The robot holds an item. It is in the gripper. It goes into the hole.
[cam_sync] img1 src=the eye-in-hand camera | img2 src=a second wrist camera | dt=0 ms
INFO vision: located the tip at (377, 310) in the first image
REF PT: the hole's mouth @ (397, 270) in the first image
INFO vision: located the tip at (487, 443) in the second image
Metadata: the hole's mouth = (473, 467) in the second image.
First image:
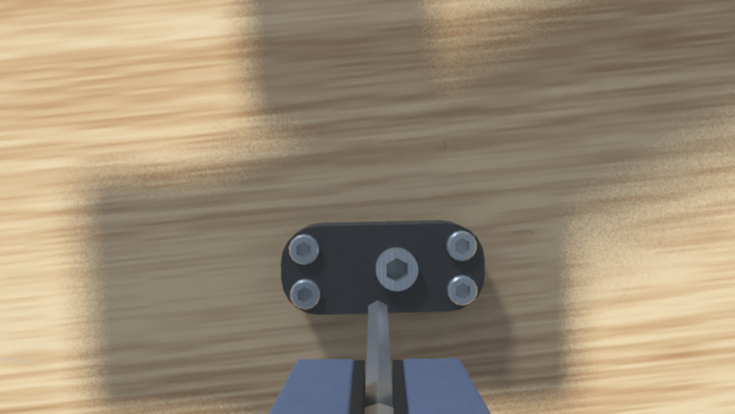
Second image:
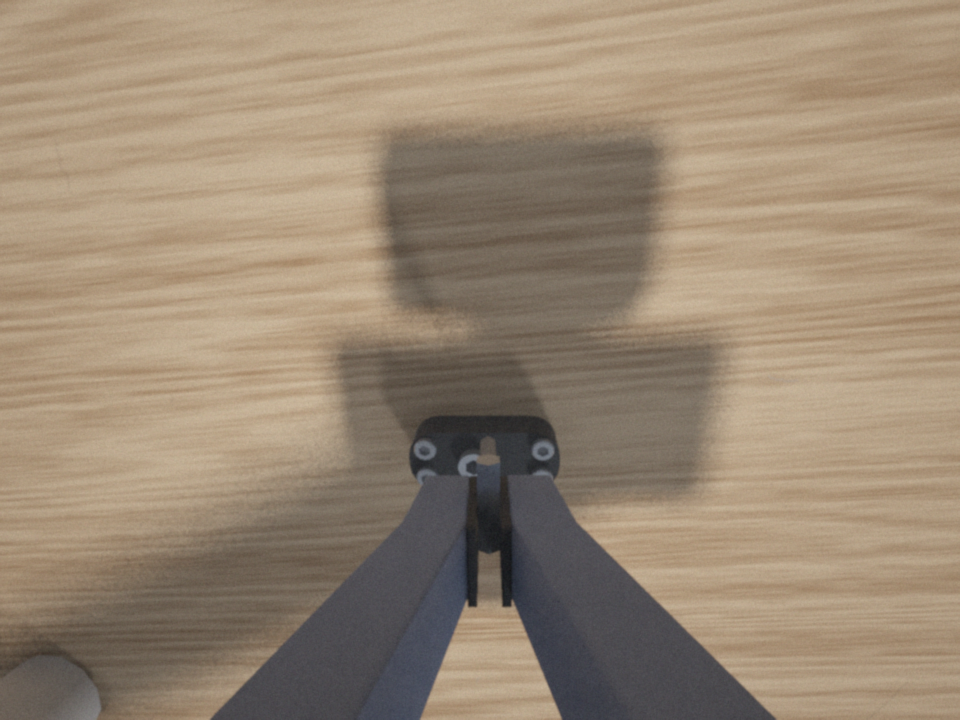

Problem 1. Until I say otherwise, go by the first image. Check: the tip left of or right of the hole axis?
Left

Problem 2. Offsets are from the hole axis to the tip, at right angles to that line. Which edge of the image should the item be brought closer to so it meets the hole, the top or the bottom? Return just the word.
top

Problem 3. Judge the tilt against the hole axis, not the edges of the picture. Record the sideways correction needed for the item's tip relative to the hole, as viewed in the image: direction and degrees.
Left, 2°

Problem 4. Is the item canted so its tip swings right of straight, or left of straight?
Right

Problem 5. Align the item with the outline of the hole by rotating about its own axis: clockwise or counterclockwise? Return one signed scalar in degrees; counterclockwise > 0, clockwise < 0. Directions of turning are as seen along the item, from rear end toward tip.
0

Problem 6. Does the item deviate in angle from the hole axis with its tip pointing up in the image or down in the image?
Up

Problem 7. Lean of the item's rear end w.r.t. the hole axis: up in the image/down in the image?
Down

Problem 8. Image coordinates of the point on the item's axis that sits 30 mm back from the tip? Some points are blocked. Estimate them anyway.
(378, 377)

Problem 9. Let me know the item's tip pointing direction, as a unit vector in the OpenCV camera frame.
[0.01, -0.20, 0.98]

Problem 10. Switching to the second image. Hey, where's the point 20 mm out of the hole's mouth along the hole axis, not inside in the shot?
(469, 513)

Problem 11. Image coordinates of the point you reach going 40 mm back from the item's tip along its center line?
(488, 521)

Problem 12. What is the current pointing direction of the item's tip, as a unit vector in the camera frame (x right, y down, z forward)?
[0.01, -0.20, 0.98]

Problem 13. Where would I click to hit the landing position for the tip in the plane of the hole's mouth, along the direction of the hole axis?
(488, 442)

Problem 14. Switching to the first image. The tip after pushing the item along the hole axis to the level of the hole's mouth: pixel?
(377, 309)
